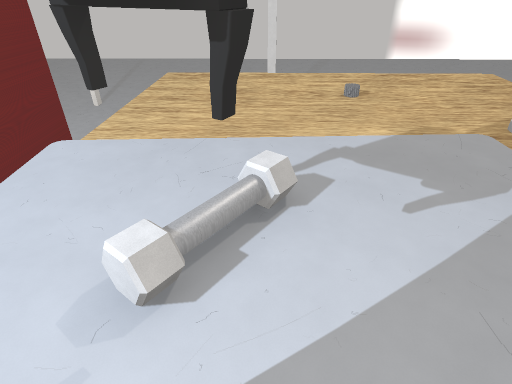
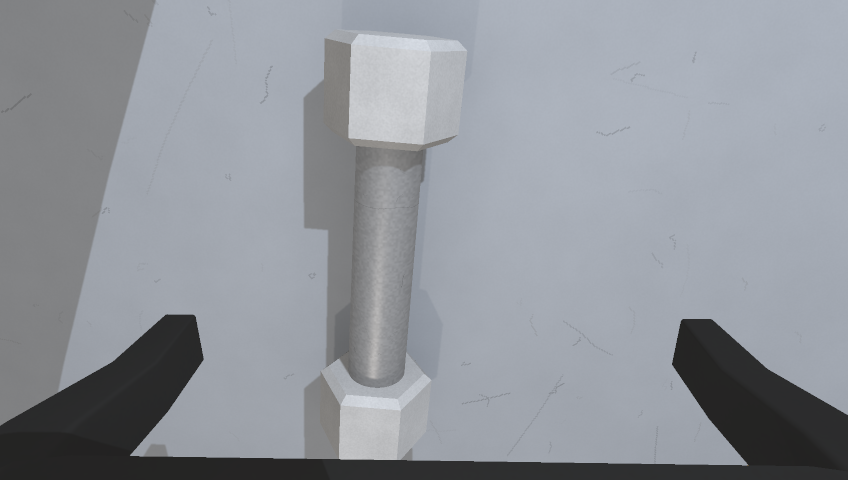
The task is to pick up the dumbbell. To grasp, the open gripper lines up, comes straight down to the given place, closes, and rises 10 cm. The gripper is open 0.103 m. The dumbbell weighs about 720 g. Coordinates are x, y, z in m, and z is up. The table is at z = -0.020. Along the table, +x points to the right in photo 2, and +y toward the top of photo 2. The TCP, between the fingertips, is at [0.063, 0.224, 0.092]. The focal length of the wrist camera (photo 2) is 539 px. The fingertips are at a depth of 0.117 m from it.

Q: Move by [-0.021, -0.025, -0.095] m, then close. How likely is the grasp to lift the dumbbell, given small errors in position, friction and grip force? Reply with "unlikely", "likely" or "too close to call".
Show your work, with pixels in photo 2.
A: Open fingertips: [256, 259] and [514, 261]
Their height above the table: 0.017 m
Way in: clear.
The fingers overlap it by 0.016 m from their tips.
Width at the pads: 0.024 m
Once gripped, the pads press on it about 5° from head-on.
Weight: about 720 g
Center of mass: [382, 264], 0.000 m horizontally from the middle of where it's gripped
The pads can hold that.
Answer: likely

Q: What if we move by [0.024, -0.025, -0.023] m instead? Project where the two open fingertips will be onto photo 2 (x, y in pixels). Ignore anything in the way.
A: [335, 370] and [713, 375]

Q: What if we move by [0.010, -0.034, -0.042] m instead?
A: [302, 357] and [633, 360]
